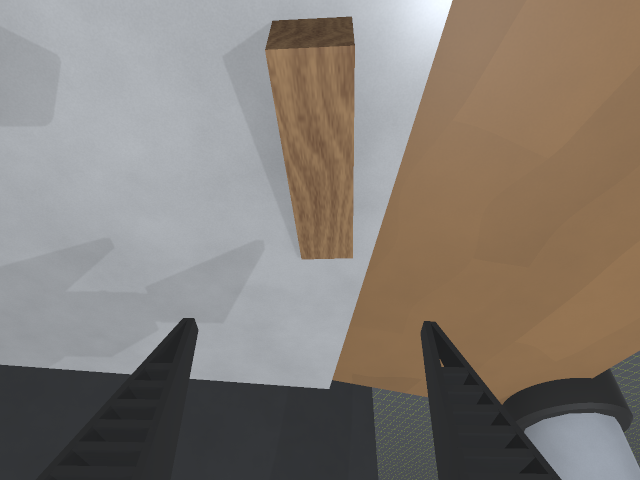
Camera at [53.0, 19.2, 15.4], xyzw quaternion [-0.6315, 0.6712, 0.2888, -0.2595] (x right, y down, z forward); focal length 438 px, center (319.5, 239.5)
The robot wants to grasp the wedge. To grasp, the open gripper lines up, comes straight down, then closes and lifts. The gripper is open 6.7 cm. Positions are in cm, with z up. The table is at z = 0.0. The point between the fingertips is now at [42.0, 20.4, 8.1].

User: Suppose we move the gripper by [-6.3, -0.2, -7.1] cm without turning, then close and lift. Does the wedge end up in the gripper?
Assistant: No.

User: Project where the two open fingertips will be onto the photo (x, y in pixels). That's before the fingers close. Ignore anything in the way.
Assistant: [262, 275] and [393, 276]

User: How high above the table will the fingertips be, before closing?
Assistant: 1.0 cm

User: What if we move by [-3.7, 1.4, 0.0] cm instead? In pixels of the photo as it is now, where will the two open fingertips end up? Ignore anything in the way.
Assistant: [186, 382] and [372, 385]

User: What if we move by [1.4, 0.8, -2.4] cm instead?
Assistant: [176, 234] and [390, 236]
